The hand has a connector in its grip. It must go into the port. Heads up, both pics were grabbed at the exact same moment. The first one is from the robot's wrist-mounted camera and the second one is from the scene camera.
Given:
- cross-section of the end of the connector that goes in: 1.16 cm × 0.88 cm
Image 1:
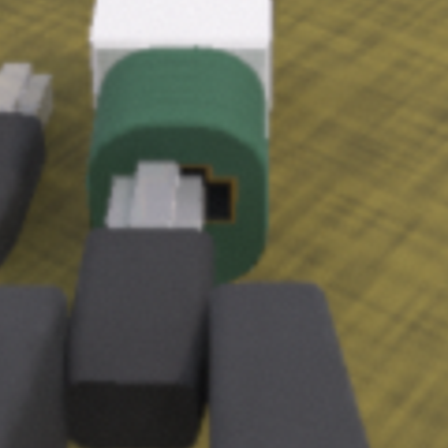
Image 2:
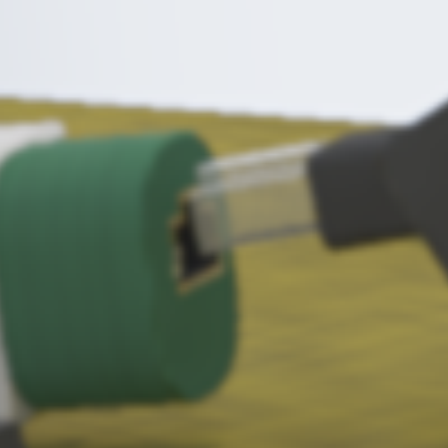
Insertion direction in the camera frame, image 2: [-0.92, 0.07, 0.38]
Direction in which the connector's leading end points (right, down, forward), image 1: [0.03, -0.64, 0.77]
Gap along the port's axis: 4.2 mm
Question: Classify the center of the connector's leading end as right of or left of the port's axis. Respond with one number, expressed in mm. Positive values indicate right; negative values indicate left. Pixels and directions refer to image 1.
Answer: -4.0
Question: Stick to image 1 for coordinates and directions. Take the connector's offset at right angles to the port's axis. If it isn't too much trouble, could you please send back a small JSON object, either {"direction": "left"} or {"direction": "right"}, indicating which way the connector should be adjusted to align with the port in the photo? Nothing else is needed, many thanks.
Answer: {"direction": "right"}
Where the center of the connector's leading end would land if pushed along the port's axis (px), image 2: (179, 217)
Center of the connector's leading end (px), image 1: (159, 196)
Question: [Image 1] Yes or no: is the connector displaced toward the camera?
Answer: Yes
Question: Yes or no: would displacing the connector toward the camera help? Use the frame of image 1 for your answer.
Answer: No
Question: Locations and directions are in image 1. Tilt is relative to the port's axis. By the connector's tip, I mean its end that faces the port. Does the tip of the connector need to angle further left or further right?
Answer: Further left
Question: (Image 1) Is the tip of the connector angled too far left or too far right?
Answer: Too far right
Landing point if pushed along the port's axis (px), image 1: (160, 177)
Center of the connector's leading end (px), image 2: (214, 214)
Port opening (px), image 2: (196, 245)
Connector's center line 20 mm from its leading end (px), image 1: (147, 287)
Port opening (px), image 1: (188, 200)
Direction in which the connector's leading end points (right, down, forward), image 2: [-0.90, 0.16, 0.41]
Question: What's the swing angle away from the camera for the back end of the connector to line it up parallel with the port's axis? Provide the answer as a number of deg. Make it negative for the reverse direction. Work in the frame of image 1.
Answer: 6
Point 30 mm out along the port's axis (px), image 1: (181, 357)
